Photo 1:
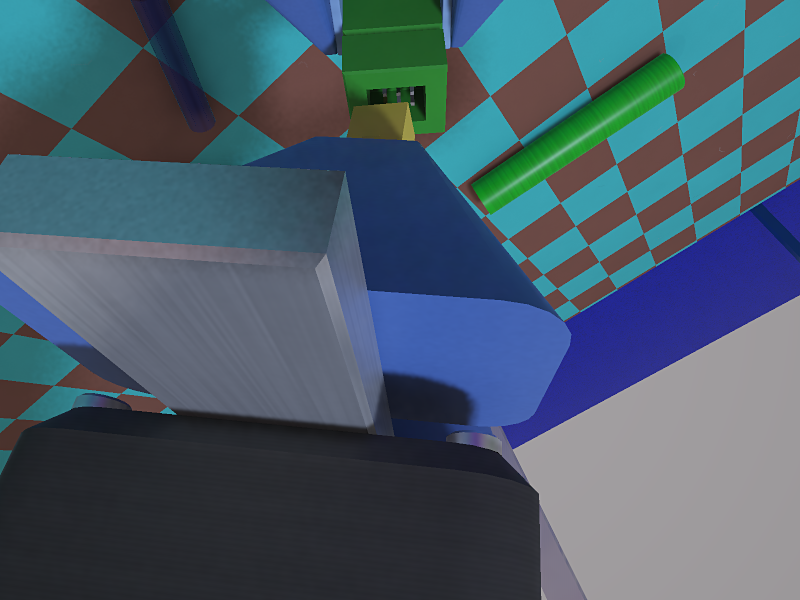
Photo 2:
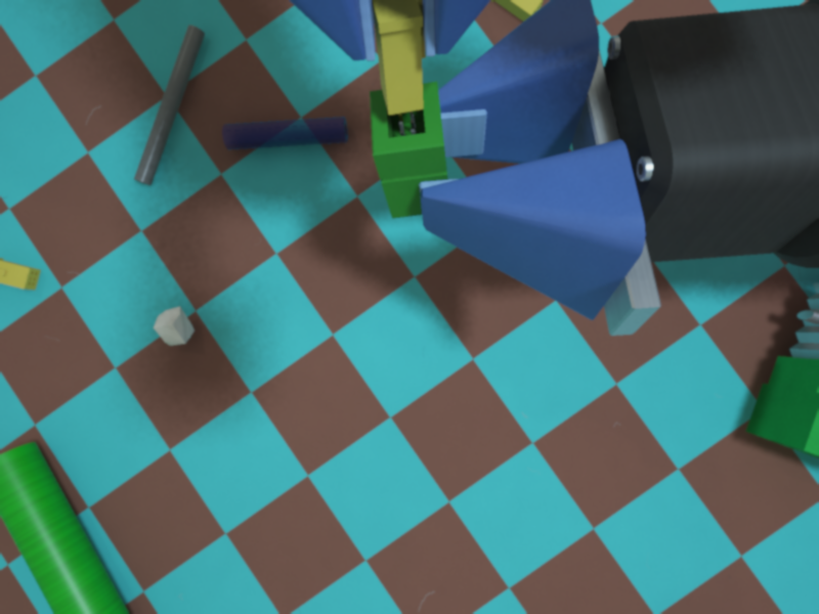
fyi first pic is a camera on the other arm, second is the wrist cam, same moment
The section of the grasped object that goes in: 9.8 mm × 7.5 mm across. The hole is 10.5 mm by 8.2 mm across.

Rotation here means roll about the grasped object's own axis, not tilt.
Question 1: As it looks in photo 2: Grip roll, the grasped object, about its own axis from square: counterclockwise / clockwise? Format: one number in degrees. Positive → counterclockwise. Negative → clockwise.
8
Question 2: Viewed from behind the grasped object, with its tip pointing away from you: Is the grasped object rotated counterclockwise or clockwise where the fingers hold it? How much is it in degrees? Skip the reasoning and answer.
Counterclockwise, 8°
